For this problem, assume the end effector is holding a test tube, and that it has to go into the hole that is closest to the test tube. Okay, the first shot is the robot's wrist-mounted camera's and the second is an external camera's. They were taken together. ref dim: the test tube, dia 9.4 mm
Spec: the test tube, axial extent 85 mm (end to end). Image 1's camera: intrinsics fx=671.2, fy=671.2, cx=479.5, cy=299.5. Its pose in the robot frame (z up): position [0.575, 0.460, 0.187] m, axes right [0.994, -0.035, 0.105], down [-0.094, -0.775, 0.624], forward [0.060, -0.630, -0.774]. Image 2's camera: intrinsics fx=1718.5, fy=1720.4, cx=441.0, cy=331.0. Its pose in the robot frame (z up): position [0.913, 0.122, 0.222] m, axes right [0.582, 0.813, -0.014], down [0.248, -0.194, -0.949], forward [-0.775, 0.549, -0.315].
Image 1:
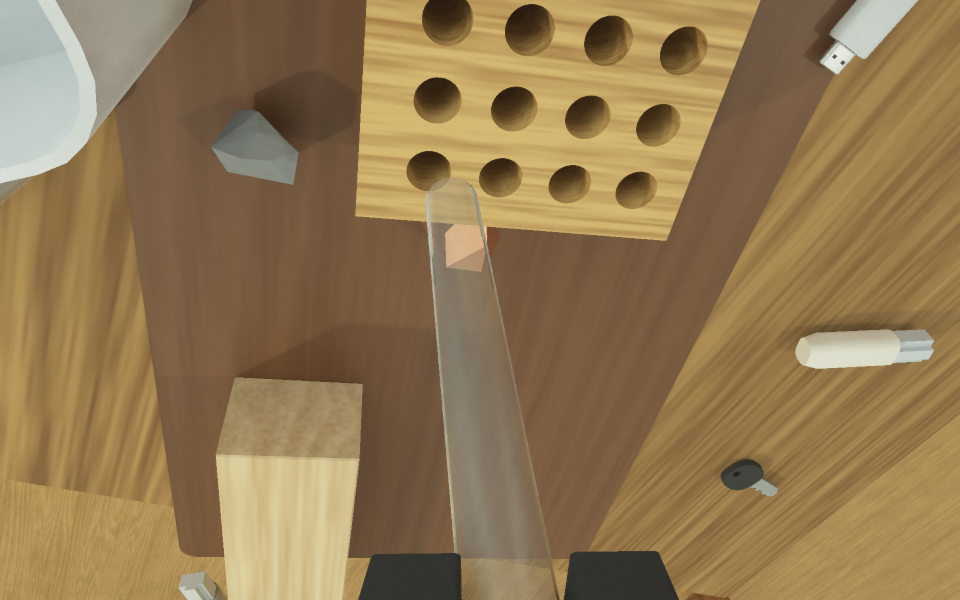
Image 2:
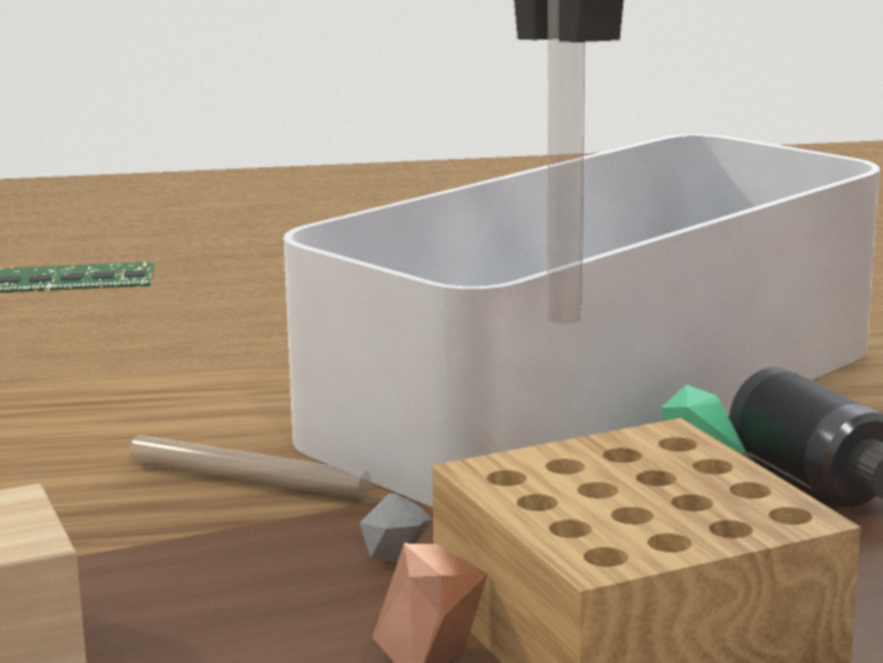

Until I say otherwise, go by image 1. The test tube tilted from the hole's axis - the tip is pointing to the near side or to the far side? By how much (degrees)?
0 degrees
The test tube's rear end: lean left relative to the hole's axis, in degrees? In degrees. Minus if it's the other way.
0
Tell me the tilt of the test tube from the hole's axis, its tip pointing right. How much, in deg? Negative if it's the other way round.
0
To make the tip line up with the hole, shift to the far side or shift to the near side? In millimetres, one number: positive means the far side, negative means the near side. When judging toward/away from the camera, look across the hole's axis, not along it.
-1
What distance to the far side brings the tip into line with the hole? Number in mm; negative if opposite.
-1
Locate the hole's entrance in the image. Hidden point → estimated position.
[437, 100]
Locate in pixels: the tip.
[451, 198]
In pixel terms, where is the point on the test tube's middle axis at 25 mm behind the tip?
[463, 283]
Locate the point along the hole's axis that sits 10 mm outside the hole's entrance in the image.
[440, 119]
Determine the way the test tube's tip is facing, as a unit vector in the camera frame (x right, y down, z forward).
[-0.11, -0.62, 0.77]
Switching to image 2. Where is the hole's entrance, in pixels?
[565, 466]
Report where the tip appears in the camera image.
[564, 318]
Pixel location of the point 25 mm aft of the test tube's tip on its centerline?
[565, 227]
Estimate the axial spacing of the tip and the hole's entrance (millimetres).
42
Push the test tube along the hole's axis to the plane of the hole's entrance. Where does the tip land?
[563, 467]
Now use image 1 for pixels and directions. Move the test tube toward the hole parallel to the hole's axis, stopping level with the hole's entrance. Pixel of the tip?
[437, 104]
